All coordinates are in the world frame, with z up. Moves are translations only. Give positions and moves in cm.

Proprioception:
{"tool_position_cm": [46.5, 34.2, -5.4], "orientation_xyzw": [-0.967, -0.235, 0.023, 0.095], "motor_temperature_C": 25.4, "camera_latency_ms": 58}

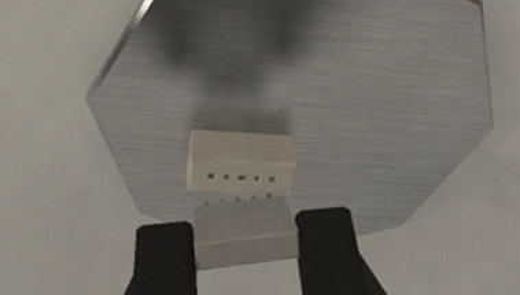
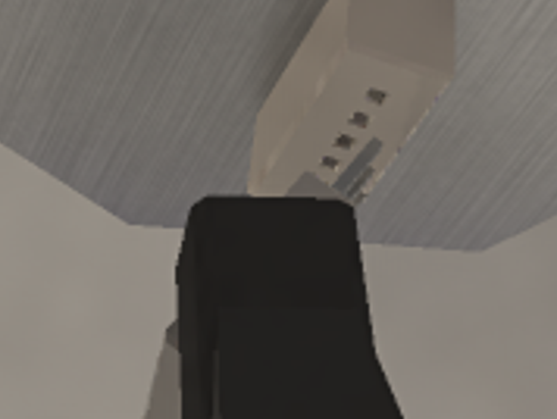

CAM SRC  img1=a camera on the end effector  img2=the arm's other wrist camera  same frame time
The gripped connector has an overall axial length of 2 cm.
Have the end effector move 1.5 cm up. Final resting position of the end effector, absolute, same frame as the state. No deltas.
[46.5, 34.2, -3.9]
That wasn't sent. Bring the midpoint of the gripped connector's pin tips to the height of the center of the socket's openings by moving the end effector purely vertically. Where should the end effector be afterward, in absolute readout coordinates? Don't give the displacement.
[46.5, 34.2, -5.7]
